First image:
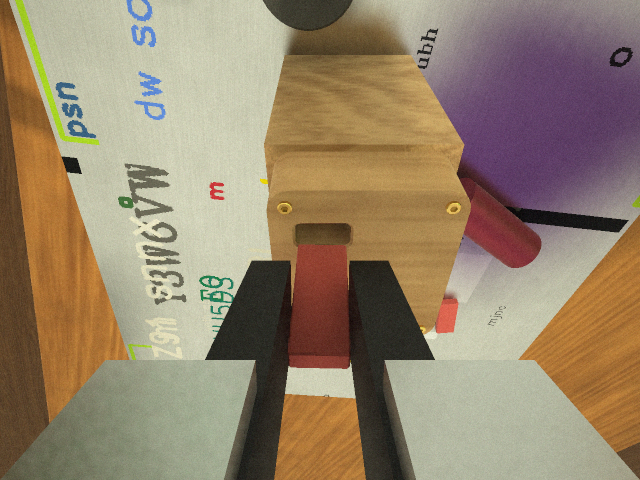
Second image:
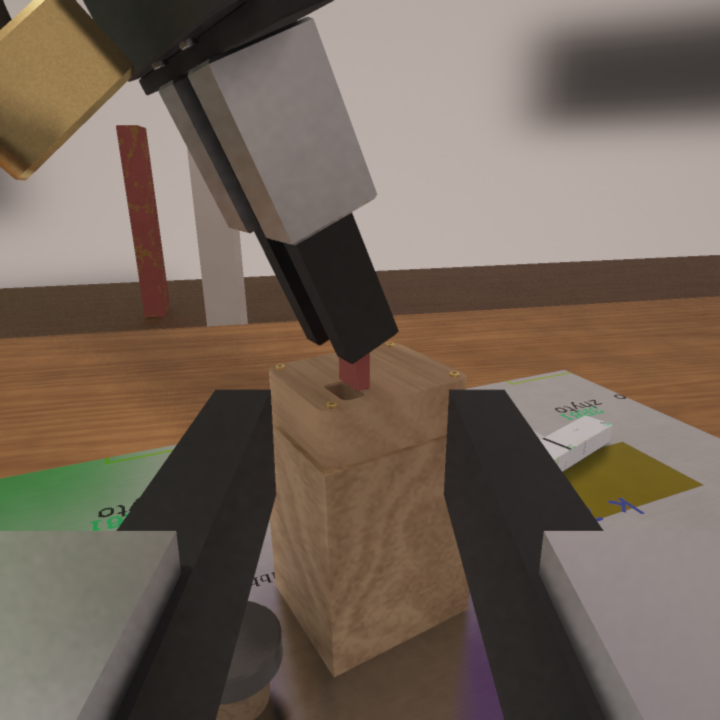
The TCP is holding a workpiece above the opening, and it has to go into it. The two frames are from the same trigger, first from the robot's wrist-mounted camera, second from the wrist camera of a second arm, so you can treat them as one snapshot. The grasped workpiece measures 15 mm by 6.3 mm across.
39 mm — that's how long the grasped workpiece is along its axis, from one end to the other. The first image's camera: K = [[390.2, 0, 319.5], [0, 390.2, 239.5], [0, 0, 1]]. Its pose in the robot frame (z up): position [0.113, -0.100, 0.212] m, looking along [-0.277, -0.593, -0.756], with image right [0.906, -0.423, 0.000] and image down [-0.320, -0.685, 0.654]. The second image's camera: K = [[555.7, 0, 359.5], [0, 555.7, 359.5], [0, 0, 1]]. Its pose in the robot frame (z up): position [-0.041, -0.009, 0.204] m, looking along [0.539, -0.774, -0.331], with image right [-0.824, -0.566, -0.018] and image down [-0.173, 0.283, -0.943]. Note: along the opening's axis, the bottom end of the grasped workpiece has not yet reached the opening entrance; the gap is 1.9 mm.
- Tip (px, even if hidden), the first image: [322, 251]
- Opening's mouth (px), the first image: [322, 235]
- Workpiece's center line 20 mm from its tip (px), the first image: [320, 300]
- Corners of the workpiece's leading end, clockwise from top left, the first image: [299, 244], [344, 245], [344, 257], [300, 257]
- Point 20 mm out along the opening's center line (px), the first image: [323, 283]
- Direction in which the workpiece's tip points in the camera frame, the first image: [0.02, -0.65, 0.76]
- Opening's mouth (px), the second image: [343, 390]
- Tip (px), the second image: [354, 383]
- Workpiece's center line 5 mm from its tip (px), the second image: [354, 372]
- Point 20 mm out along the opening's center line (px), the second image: [342, 342]
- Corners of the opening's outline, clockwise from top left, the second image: [324, 385], [342, 381], [364, 395], [344, 400]
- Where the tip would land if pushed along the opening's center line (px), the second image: [354, 388]
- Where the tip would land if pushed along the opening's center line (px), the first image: [322, 247]

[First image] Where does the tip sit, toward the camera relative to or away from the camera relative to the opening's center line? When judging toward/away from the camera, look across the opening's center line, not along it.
Away

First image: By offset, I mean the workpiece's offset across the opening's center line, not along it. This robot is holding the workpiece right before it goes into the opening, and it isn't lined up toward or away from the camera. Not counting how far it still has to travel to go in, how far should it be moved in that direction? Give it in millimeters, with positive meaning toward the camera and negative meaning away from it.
+5 mm

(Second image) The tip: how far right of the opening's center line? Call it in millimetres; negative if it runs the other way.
4

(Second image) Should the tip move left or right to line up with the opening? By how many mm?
Left, 4 mm
